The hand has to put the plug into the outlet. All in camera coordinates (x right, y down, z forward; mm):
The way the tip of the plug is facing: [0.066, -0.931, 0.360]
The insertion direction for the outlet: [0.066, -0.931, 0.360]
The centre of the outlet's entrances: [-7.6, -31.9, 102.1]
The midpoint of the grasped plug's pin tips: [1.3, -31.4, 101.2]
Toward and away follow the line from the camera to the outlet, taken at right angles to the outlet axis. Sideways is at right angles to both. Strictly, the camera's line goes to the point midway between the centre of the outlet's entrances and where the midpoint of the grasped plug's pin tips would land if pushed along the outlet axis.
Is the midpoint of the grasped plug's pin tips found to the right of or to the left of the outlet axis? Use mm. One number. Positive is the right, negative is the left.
8.8
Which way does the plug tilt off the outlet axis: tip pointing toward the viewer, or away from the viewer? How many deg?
0.0 degrees
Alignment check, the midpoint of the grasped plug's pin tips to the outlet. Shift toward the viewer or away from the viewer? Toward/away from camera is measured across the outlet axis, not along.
Away
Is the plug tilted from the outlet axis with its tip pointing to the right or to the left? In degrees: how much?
0.0 degrees
